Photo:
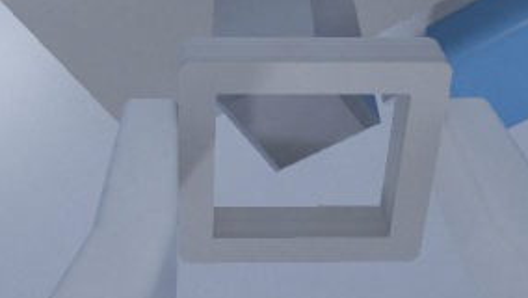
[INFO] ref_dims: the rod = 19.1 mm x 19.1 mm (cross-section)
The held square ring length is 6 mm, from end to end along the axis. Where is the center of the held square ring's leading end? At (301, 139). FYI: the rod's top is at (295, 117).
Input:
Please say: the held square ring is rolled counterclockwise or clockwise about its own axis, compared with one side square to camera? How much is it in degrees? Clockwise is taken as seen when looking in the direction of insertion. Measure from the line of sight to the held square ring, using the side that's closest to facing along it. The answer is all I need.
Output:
Clockwise, 12°
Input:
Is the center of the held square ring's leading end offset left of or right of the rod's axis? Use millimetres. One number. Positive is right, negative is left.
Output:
1
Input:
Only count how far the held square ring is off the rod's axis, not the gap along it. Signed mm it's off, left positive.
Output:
-1 mm
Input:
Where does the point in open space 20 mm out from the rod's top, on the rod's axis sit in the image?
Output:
(304, 225)
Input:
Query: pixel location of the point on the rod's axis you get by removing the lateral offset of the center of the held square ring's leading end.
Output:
(296, 134)
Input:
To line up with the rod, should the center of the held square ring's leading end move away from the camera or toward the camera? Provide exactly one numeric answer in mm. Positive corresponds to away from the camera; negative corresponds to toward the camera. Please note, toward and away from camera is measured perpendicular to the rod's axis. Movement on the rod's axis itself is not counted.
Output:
-1
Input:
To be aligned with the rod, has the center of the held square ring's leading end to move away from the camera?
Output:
No
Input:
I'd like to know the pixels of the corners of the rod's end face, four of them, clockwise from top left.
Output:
(225, 106), (311, 61), (364, 129), (280, 169)
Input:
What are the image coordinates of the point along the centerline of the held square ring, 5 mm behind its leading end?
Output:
(306, 163)
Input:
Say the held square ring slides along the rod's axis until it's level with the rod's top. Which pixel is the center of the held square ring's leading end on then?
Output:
(300, 123)
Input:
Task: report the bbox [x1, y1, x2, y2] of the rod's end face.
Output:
[225, 61, 364, 169]
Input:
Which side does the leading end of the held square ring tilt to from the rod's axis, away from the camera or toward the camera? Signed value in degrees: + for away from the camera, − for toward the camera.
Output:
2
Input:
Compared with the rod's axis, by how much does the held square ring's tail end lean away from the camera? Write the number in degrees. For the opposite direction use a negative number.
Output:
-2
